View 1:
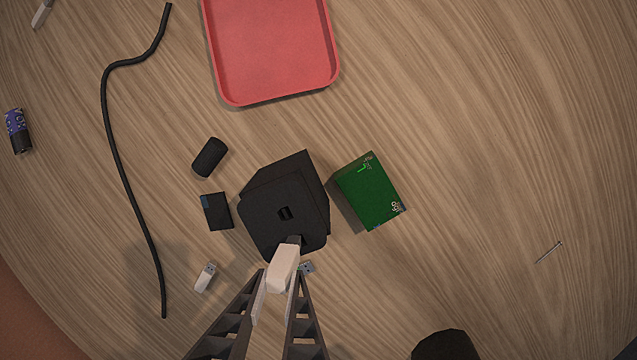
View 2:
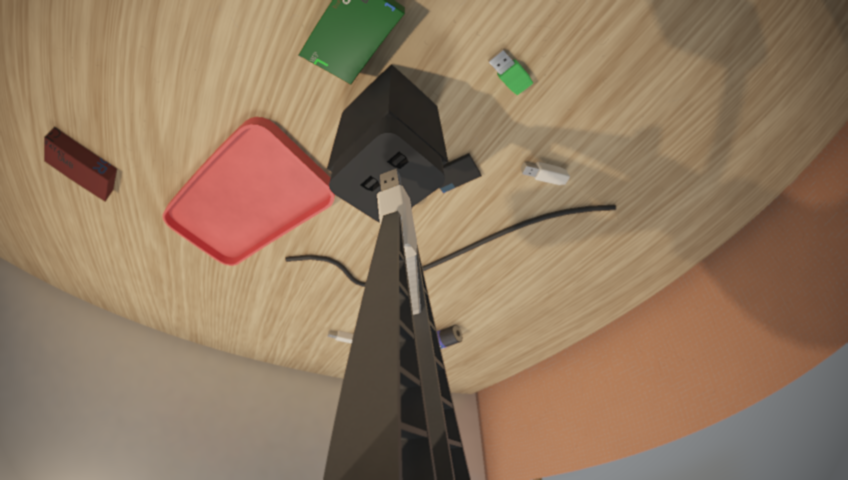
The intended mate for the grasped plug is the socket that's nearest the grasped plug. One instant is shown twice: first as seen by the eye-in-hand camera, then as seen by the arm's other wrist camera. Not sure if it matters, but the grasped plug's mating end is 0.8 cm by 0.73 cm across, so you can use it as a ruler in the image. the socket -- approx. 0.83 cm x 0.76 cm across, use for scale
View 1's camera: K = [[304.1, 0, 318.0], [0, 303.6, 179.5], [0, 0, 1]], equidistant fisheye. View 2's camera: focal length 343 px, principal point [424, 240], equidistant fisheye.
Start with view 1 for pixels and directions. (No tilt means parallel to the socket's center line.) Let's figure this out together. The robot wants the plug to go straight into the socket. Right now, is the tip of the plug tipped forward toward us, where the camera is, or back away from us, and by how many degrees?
Forward toward us, 5 degrees.
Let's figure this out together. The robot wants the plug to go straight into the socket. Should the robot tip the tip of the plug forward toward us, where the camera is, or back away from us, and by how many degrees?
Back away from us, 5 degrees.
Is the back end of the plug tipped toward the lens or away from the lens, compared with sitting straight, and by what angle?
Away from the lens, 5°
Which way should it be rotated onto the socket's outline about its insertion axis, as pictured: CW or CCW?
CCW
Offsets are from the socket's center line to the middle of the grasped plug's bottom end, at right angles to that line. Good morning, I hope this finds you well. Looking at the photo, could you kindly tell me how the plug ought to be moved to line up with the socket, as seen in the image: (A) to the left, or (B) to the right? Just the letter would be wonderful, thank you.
B
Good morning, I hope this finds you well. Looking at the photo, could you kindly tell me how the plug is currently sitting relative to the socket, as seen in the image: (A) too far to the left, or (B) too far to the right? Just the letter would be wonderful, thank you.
A
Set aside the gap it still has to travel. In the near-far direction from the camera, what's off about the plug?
It's too near the camera.
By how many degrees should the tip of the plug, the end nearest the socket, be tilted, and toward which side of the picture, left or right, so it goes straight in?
7° to the left
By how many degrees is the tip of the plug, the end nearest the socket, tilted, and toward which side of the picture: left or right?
7° to the right
